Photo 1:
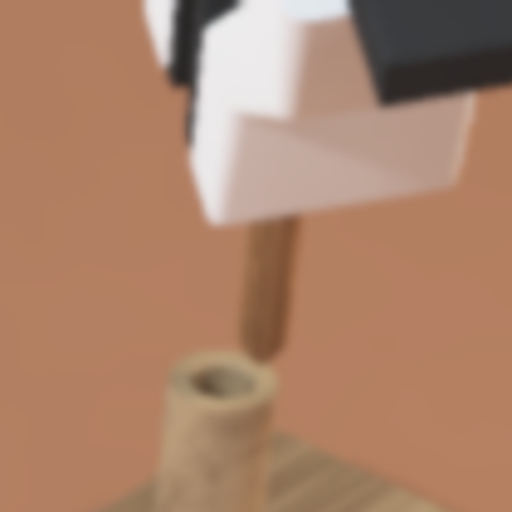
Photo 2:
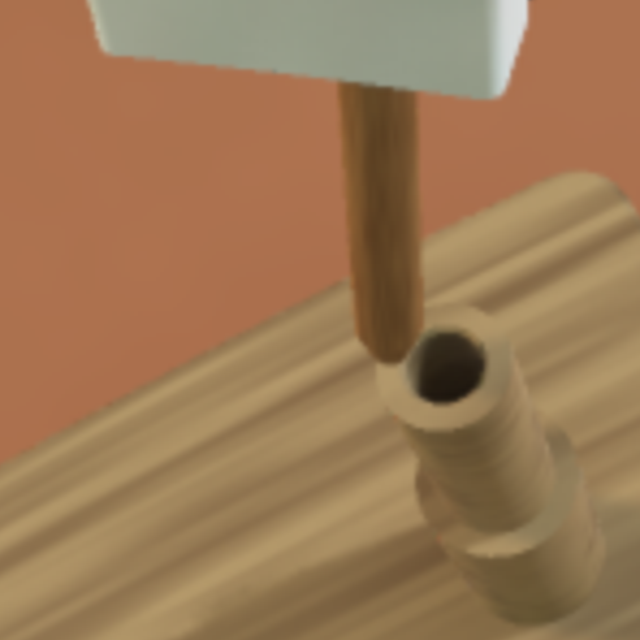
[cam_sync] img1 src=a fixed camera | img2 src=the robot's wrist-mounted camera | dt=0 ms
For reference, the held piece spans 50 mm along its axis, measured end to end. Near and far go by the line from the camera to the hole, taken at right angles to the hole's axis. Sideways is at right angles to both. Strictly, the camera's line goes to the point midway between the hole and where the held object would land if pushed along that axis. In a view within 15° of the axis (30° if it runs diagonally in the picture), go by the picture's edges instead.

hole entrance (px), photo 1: (223, 380)
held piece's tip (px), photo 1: (261, 353)
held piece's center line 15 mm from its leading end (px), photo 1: (272, 251)
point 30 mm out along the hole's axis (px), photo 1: (253, 95)
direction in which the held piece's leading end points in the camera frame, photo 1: [0.06, 0.51, 0.86]
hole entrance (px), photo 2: (443, 366)
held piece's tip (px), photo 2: (390, 352)
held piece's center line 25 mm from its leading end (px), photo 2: (377, 88)
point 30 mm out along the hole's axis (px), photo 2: (347, 166)
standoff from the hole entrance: 2 mm
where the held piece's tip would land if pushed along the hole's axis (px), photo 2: (397, 364)
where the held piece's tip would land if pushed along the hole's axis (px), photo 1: (258, 375)

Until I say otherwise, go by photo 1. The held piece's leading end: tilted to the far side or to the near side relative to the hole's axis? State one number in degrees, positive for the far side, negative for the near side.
19.8

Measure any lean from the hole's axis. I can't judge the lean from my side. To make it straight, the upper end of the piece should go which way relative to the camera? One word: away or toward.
away

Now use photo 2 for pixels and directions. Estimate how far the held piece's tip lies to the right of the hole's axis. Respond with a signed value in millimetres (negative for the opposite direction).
-3

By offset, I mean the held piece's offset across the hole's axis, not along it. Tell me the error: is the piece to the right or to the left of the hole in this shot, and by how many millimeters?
To the left, 3 millimeters
